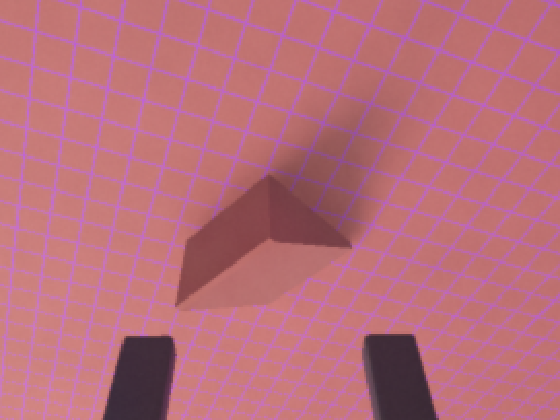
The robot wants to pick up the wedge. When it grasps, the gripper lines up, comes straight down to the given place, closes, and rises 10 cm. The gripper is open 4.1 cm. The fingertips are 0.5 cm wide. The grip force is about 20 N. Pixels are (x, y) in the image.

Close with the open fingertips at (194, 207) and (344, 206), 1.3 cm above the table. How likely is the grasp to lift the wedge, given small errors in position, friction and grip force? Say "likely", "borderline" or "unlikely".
unlikely
